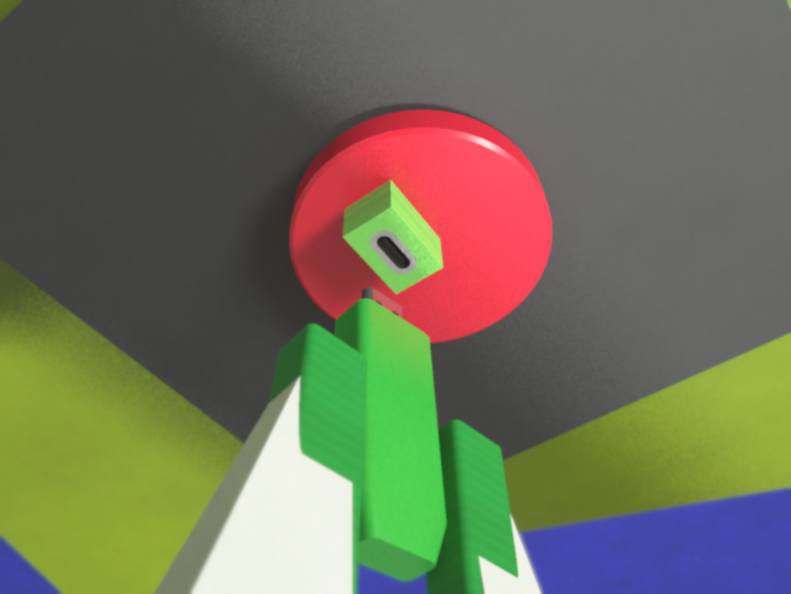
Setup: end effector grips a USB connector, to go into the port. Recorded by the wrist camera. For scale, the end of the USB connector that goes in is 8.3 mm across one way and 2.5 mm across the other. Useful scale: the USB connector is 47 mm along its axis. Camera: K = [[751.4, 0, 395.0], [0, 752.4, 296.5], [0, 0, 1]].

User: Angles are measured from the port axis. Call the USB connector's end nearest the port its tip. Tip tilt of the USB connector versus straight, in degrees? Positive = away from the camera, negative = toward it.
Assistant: -4°
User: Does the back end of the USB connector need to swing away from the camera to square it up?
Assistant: No
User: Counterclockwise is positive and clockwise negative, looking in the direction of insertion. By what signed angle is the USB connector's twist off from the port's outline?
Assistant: +12°
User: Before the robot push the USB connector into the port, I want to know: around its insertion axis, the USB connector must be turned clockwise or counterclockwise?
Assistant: Clockwise
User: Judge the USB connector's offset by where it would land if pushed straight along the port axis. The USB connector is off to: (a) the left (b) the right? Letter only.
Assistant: a
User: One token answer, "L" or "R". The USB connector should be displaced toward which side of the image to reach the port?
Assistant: R
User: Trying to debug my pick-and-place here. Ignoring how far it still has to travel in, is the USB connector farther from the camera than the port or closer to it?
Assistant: Closer
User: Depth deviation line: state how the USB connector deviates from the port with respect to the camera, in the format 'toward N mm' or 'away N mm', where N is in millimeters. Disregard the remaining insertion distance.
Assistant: toward 1.4 mm
